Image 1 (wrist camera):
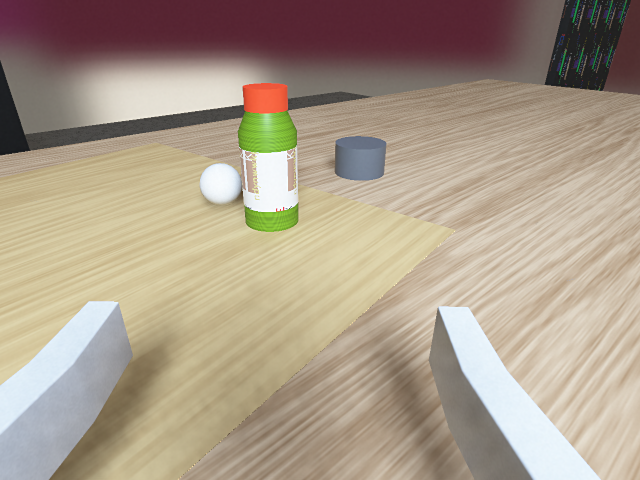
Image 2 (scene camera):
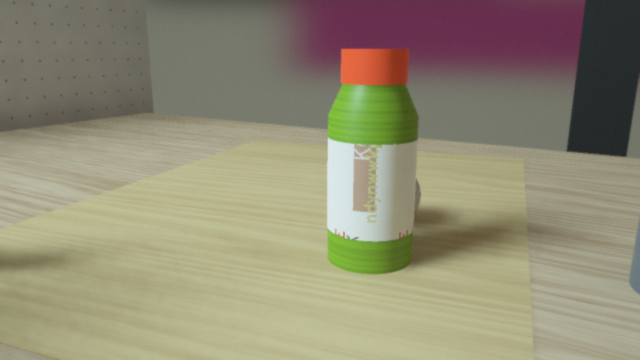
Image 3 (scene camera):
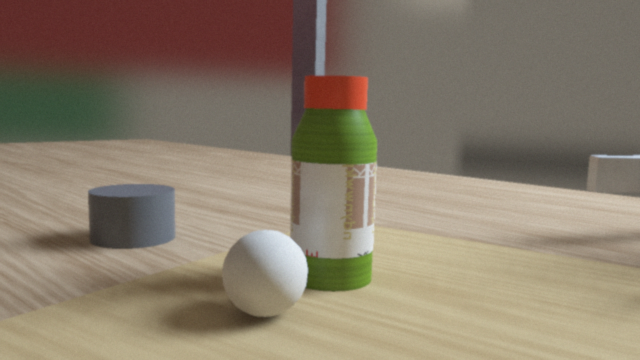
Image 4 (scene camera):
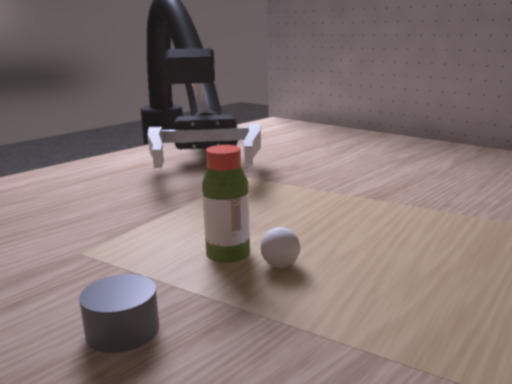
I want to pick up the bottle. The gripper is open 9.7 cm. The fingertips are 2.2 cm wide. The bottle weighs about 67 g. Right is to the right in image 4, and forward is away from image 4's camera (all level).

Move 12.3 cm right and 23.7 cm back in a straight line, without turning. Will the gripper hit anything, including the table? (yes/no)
yes
